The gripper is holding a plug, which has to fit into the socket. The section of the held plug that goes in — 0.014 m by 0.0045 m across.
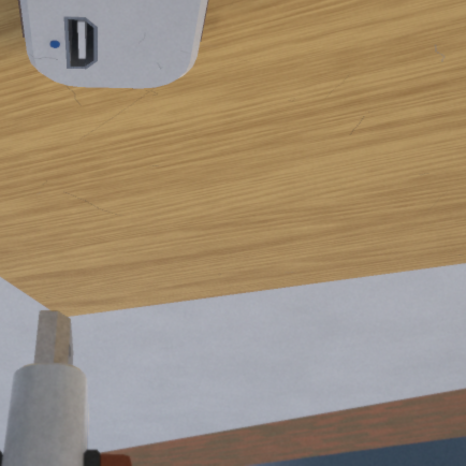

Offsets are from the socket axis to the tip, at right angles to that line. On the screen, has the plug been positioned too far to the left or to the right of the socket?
It has been positioned too far to the left.

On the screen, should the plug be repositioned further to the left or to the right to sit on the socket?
It should be repositioned further to the right.

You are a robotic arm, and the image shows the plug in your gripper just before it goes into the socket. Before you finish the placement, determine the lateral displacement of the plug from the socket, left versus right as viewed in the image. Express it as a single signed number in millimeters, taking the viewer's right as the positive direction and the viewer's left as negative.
-1.2 mm

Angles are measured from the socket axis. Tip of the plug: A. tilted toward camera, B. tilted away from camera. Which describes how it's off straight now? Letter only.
B

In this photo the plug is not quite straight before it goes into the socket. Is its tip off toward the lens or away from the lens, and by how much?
Away from the lens, 12.8°

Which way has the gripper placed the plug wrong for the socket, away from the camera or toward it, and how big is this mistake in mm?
Away from the camera, 3.4 mm.

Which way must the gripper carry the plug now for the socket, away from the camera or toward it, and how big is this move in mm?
Toward the camera, 3.4 mm.

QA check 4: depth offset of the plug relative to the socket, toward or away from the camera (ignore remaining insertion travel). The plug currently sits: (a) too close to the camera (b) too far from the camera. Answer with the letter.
b
